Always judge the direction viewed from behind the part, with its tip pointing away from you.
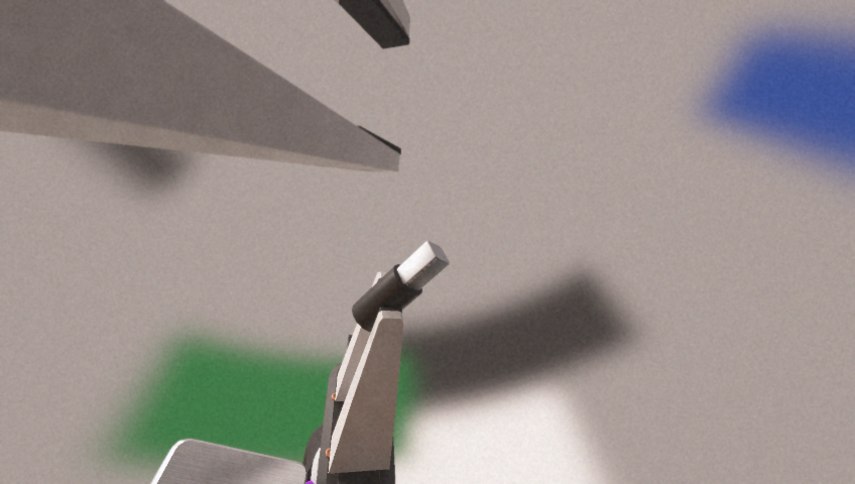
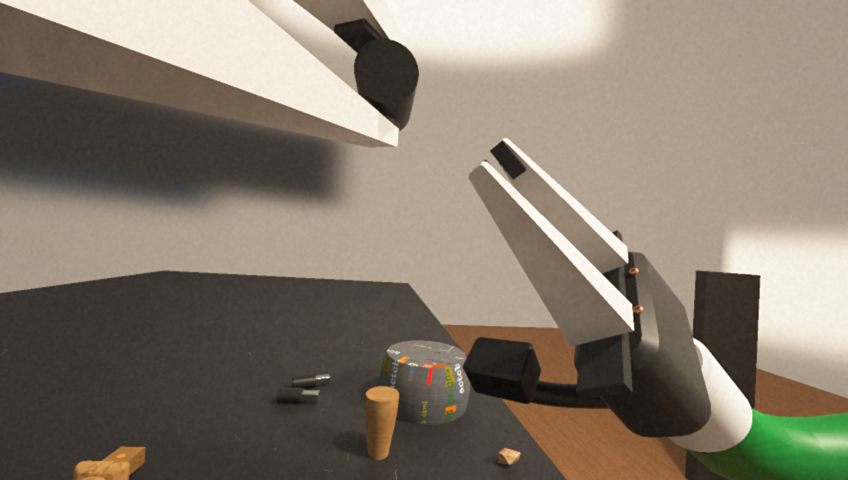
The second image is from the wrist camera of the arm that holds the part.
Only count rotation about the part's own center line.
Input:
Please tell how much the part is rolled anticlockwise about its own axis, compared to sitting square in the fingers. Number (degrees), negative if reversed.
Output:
-20
